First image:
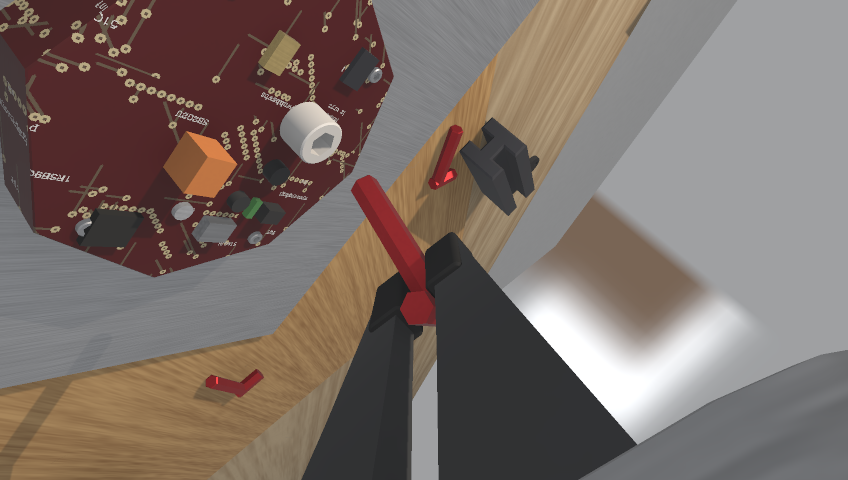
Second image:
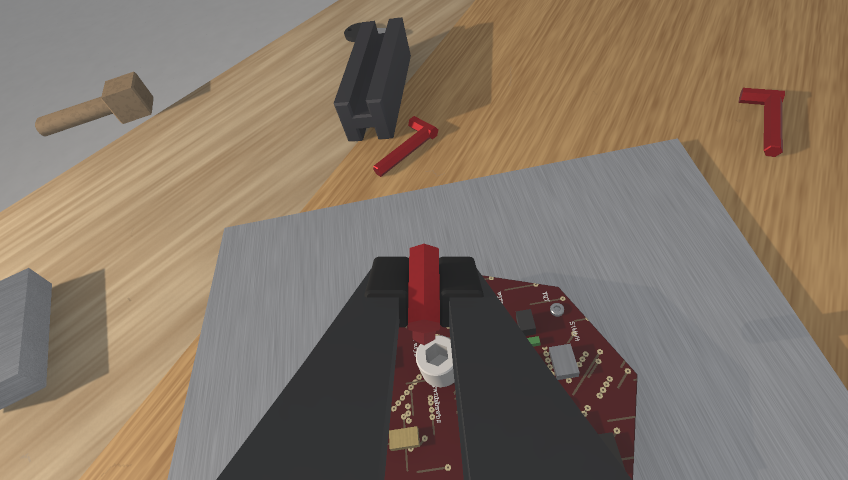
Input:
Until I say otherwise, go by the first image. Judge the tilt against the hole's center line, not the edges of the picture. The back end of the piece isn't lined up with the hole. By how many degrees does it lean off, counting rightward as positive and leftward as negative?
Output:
-11°
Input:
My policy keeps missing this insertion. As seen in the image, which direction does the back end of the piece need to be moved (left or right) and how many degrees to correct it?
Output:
Right, 11 degrees
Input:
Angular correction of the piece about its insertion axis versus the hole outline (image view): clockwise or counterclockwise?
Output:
counterclockwise
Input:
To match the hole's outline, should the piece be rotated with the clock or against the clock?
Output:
against
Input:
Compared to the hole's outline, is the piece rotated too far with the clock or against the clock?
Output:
with
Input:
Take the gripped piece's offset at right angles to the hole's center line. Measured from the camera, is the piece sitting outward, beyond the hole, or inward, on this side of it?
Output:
Inward
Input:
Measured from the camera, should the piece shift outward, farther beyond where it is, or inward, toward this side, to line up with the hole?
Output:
Outward
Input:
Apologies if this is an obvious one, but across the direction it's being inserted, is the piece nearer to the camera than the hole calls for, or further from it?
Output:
nearer
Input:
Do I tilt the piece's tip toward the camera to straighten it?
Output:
Yes.
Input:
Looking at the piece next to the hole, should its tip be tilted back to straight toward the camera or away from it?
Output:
Its tip should be tilted back toward the camera.
